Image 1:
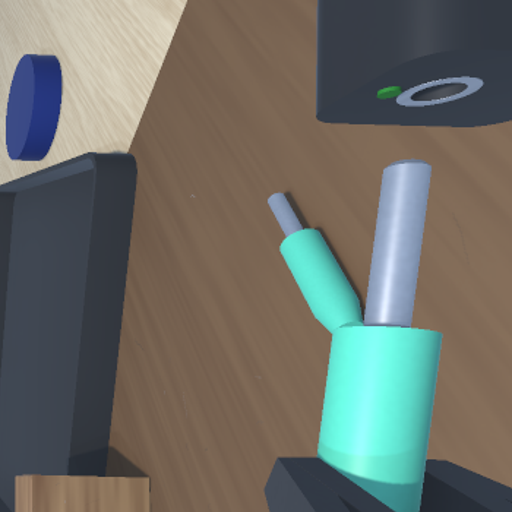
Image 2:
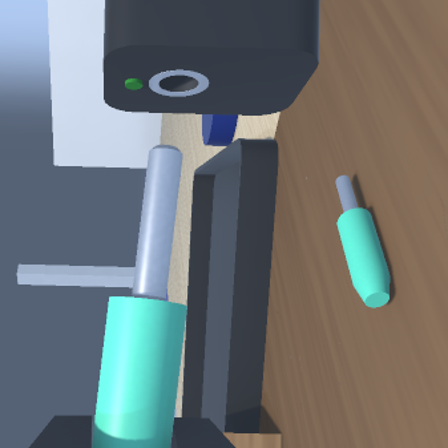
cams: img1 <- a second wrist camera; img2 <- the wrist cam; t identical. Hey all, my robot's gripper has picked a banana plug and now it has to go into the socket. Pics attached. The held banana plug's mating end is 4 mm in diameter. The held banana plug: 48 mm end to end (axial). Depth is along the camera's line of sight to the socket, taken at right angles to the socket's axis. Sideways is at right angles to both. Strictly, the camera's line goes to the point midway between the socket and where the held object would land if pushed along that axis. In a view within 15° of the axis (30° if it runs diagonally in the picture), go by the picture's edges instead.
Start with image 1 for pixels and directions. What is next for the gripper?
Tilt the banana plug's rear end 5° right, pivoting on its tip. Move the banana plug 2 mm right and 1 mm closer to the camera. Then guide it straight in.
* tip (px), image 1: (407, 163)
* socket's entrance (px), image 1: (438, 92)
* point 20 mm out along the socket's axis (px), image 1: (436, 286)
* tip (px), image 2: (166, 148)
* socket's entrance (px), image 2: (178, 83)
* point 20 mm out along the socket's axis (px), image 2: (174, 260)
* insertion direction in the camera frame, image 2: [0.03, -1.00, 0.02]
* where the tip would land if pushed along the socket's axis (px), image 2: (167, 92)
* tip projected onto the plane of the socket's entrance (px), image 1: (408, 102)
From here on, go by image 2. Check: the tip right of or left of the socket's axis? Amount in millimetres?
left, 1 mm
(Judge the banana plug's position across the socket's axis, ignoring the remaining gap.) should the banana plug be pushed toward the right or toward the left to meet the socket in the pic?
toward the right
